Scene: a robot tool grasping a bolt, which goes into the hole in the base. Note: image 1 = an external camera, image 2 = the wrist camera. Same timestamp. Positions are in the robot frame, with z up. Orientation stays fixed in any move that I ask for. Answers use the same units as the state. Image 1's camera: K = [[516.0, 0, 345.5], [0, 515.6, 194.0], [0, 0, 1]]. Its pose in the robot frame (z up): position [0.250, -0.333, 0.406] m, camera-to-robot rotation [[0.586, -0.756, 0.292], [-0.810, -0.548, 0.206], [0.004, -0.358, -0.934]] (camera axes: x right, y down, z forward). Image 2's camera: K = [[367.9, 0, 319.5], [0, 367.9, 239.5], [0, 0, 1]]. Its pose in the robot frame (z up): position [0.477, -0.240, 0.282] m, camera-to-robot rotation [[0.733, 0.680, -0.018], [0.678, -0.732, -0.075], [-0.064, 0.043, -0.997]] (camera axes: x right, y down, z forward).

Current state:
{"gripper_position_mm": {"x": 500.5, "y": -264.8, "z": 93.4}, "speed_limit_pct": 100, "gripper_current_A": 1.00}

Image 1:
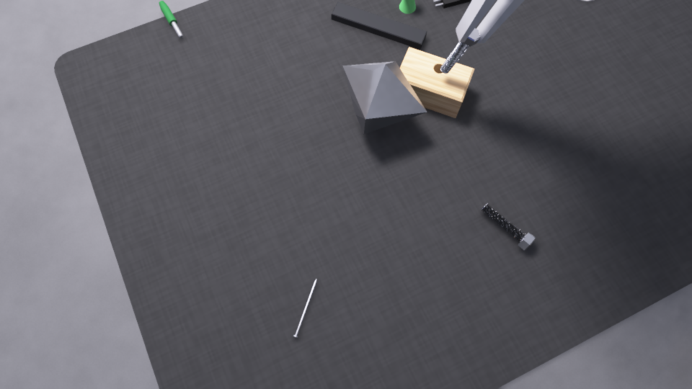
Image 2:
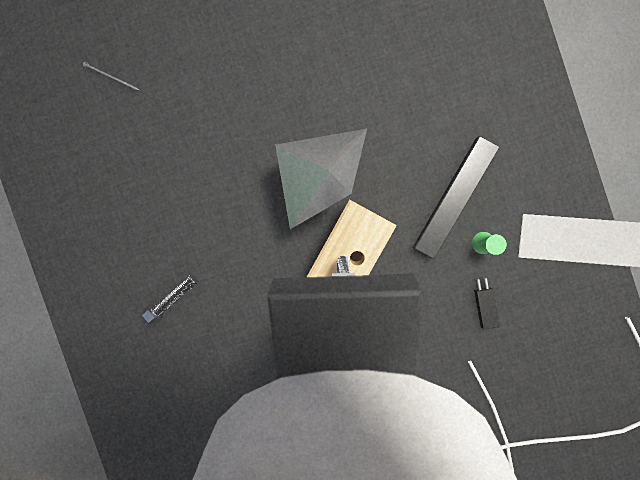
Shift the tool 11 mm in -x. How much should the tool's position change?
{"x": -11.0, "y": 0.0, "z": 0.0}

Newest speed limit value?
100%
